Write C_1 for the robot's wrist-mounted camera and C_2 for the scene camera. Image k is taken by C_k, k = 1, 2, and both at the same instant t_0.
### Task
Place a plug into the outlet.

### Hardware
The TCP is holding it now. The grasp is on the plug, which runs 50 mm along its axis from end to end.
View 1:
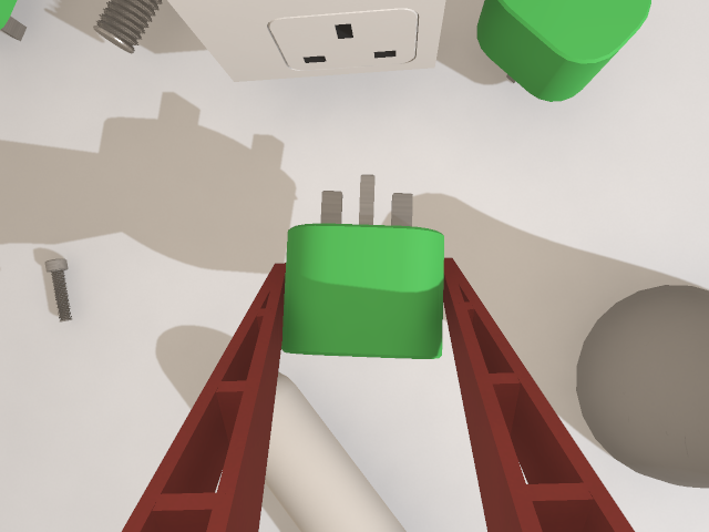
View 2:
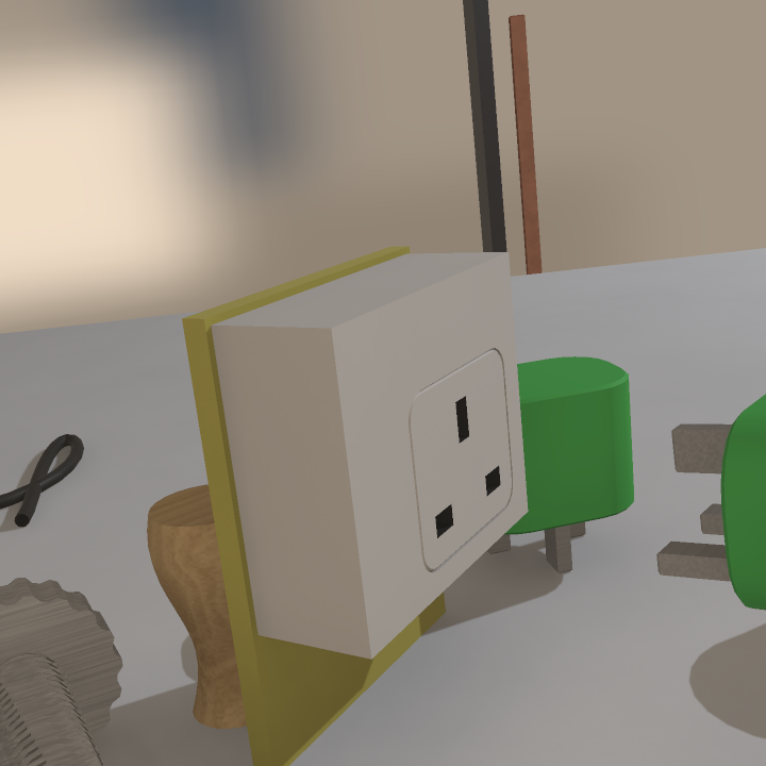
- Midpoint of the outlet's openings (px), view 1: [346, 43]
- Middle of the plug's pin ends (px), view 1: [367, 185]
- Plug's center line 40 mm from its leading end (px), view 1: [362, 320]
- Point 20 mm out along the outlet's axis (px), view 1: [349, 110]
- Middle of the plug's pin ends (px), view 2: [680, 487]
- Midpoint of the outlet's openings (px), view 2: [465, 455]
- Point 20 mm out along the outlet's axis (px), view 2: [560, 464]
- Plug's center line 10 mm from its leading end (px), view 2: [734, 490]
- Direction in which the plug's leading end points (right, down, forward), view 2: [-0.80, 0.02, 0.59]
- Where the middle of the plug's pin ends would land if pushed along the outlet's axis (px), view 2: [476, 467]
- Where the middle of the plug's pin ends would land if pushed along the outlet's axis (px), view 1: [362, 48]

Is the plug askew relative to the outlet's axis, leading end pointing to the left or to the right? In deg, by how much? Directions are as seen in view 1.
Right, 4°

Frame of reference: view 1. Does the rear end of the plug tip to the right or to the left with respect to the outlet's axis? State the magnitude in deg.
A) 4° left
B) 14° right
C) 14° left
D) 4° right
A

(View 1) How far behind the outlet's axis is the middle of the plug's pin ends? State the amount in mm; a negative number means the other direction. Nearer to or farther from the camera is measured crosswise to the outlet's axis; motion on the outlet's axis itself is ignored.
3.9

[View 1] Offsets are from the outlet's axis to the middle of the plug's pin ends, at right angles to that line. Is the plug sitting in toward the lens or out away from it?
out

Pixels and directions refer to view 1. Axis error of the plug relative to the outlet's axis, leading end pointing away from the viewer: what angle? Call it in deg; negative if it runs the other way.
5

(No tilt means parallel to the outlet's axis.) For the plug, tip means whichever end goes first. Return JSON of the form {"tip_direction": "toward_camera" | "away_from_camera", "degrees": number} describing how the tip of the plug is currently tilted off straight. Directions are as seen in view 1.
{"tip_direction": "away_from_camera", "degrees": 5}

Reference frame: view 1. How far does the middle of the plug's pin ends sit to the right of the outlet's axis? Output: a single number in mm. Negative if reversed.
4.5

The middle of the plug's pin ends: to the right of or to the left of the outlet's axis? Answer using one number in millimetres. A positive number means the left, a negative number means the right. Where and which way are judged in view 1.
-4.5

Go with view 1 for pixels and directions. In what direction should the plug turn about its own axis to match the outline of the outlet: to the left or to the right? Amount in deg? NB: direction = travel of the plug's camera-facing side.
Left, 4°
